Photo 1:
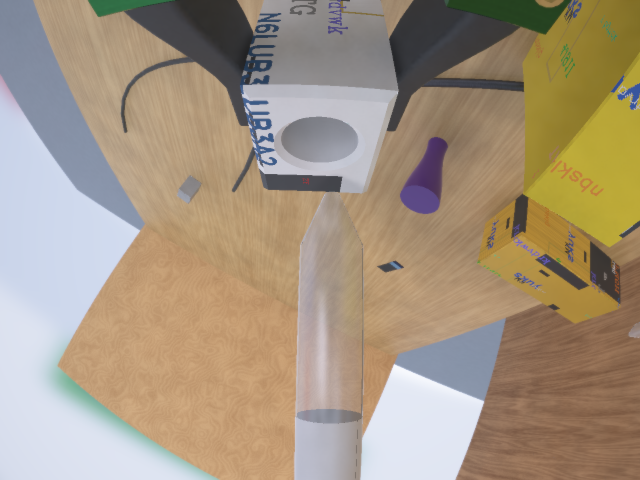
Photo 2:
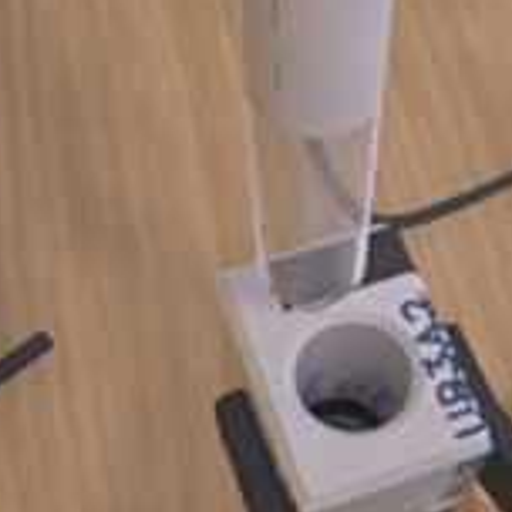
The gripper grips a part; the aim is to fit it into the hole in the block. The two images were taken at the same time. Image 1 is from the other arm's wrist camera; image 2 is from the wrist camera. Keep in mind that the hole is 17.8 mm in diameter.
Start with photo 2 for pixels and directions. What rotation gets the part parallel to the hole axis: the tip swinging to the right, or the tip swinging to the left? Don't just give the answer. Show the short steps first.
Tip at [310, 303]
50 mm back along its center line: [313, 90]
If it were straight, that would be at [326, 109]
The difference has a component of 15.6 px to the left
At about 9.45 px/mm, that's 15.6 / 9.45 = 1.7 mm
Its back end leans asin(1.7 / 50) = 2° that way, so its tip points to the right
Answer: Left
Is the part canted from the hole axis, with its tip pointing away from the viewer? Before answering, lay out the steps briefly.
If it were straight, the part would be seen about 24° from end-on
It's seen about 27° from end-on
Its back end leans 27 - 24 = 3° away from the viewer, so its tip points toward the viewer
Answer: No
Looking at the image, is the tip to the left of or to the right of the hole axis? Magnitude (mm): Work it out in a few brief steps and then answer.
Tip at [310, 303], hole at [354, 373]
Gap along the axis ≈ 7.0 mm
Pushed straight in, it lands at [308, 322]
Its miss has a component of 52.2 px to the left
Scale that way ≈ 6.73 px/mm
Offset = 52.2 / 6.73 = 7.8 mm
Answer: Left, 7.8 mm
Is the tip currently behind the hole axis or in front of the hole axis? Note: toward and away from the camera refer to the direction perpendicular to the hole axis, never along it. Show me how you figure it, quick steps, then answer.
Photo 2: tip at [310, 303], hole at [354, 373]
Photo 1: tip at [332, 194], hole at [319, 146]
Let g be the gap along the axis, d the offset away from photo 2's camera, and s the offset to the right in photo 2
s ≈ -7.8 mm
In photo 2 it looks 8.7 mm out along the axis: 0.36 g + 0.93 d + 0.06 s = 8.7
In photo 1 it looks 11.5 mm out along the axis: 0.8 g + 0.52 d - 0.28 s = 11.5
Solving: g = 7.0 mm, d = 7.1 mm
Answer: Behind
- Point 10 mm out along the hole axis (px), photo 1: [318, 184]
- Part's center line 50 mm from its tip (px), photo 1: [329, 409]
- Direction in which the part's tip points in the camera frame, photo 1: [0.02, -0.95, 0.30]
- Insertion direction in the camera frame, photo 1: [0.03, -0.94, 0.35]
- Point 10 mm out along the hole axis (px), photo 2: [359, 348]
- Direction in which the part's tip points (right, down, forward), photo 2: [-0.02, 0.49, 0.87]
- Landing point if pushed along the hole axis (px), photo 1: [332, 170]
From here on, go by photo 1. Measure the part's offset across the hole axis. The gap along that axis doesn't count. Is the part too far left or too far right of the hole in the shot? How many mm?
Right, 3.2 mm
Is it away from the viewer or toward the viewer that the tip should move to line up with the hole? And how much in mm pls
Toward, 10.1 mm
